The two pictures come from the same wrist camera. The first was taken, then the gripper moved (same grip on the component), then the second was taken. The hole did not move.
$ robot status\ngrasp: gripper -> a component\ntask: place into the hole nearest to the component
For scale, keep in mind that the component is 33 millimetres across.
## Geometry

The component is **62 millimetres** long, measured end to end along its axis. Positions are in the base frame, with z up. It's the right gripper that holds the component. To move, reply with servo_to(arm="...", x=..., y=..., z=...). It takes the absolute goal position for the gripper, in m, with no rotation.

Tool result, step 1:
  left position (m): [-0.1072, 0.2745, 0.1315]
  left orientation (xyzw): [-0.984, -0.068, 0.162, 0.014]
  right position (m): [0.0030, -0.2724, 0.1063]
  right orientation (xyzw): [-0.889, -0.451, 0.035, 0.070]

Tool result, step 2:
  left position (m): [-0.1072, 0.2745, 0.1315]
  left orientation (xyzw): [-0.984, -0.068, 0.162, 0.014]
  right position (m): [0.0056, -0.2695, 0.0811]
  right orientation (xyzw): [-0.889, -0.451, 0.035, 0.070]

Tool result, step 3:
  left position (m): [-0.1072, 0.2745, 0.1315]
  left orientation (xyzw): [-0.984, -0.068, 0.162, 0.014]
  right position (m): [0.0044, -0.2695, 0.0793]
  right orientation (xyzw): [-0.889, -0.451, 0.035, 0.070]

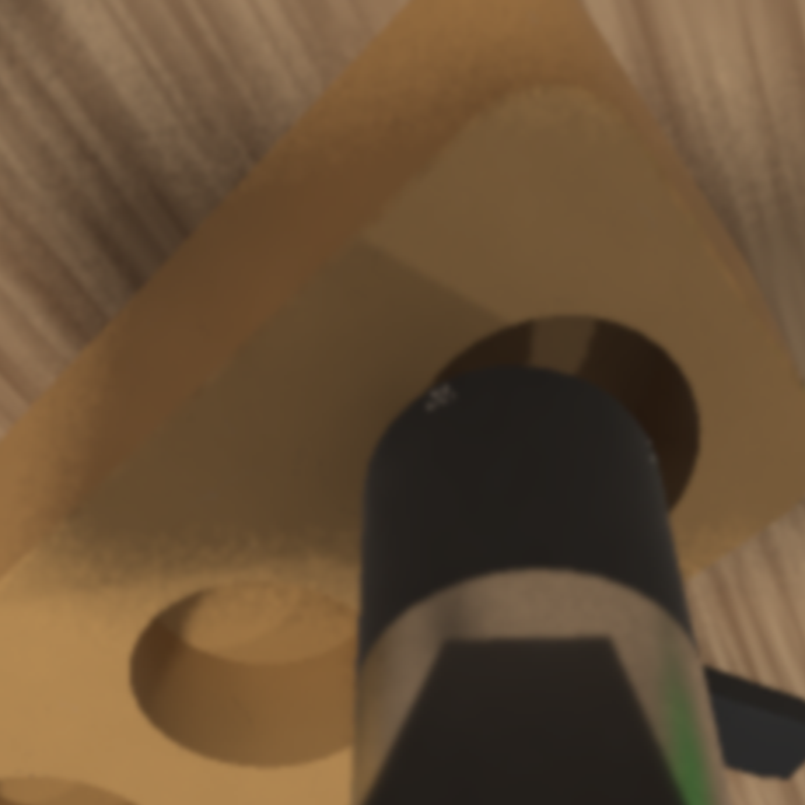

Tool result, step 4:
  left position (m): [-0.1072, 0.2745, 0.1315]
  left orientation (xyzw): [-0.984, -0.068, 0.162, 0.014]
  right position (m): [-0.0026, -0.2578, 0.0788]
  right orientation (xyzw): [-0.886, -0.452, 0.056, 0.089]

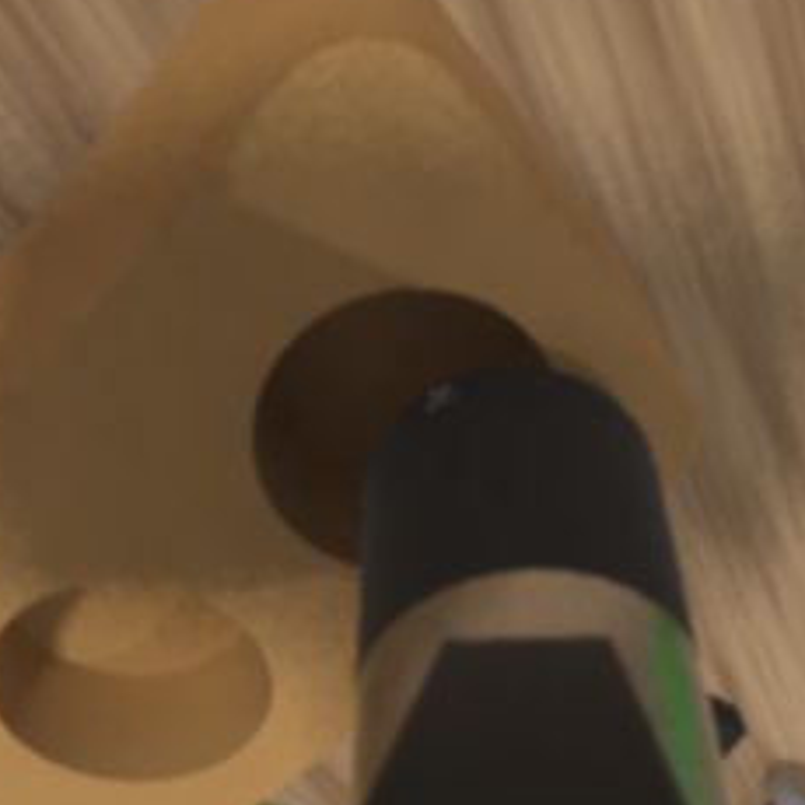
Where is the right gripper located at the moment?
[-0.0026, -0.2578, 0.0788]
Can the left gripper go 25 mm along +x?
servo_to(arm="left", x=-0.0822, y=0.2745, z=0.1315)
